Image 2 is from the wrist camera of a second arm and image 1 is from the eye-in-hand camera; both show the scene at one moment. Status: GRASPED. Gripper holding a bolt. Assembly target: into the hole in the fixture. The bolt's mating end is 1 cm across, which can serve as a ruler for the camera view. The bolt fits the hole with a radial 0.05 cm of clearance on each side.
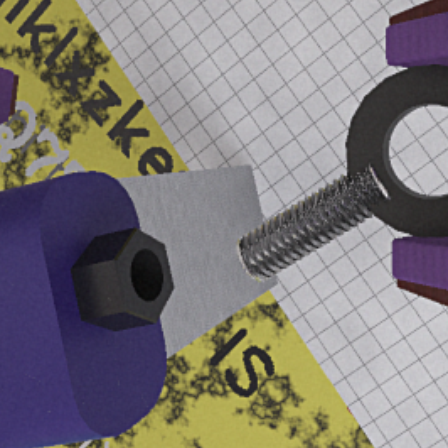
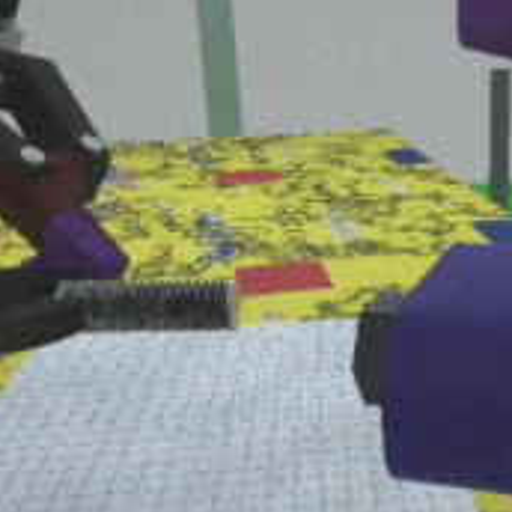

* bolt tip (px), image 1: [251, 259]
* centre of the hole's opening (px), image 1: [147, 274]
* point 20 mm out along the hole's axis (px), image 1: [233, 256]
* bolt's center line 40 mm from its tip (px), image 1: [428, 152]
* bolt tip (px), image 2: [236, 305]
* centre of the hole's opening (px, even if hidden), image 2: [370, 347]
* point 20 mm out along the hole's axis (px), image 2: [267, 336]
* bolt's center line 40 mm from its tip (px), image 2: [11, 307]
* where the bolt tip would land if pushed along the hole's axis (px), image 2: [371, 318]
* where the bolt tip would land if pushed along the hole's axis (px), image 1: [133, 284]

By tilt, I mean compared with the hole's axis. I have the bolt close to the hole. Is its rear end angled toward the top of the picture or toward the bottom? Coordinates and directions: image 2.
Bottom

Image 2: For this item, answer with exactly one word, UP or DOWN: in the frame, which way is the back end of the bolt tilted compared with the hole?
DOWN

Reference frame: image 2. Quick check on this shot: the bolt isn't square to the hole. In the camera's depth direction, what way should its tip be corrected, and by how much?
Toward the camera, 17°

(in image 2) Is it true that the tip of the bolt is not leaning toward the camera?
Yes

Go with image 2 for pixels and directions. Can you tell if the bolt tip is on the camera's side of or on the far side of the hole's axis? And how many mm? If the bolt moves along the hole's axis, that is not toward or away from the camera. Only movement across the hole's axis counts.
camera's side, 1.4 mm

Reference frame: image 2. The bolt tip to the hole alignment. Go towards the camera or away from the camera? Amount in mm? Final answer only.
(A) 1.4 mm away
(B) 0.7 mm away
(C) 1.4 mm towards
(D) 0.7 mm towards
A

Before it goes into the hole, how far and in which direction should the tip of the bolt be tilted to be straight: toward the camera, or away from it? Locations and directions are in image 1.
3° toward the camera

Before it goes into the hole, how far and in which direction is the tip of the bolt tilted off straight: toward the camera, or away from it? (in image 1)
3° away from the camera
